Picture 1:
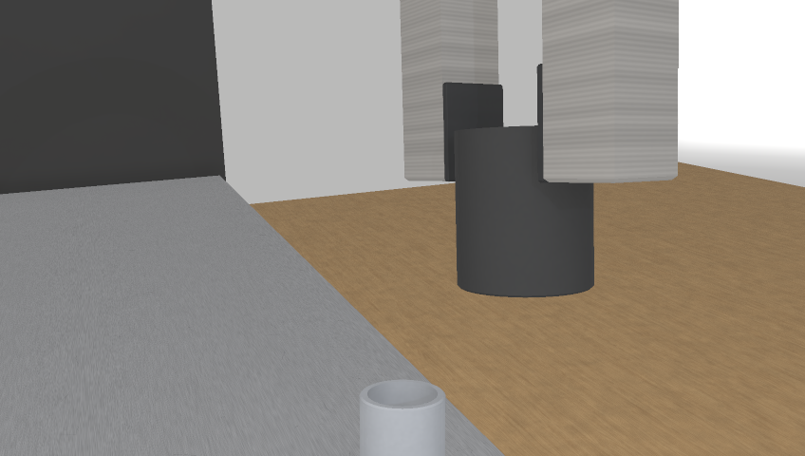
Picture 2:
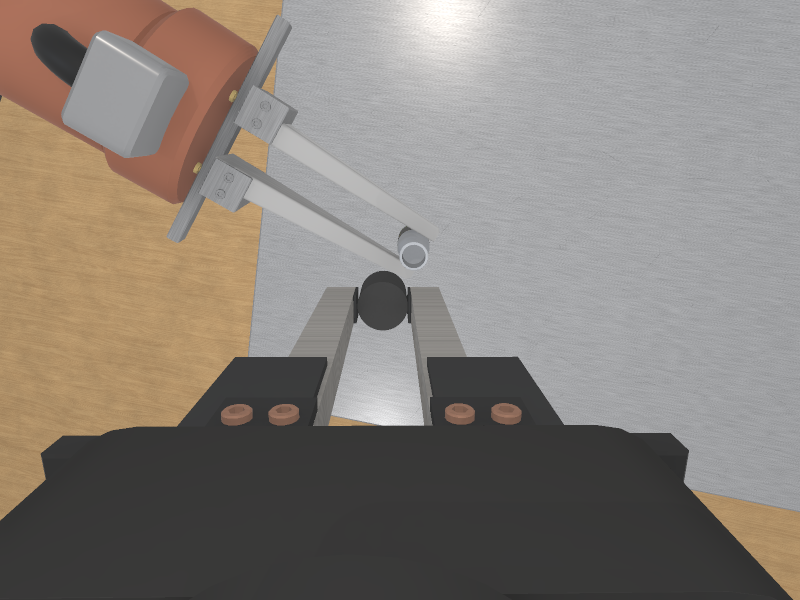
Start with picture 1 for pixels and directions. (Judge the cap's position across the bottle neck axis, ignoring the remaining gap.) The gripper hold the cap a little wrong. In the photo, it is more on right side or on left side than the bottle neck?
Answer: Right side
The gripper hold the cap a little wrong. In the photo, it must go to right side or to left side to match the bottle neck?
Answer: Left side
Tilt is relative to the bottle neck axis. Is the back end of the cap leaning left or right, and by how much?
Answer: Left, 2°
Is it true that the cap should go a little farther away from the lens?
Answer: Yes
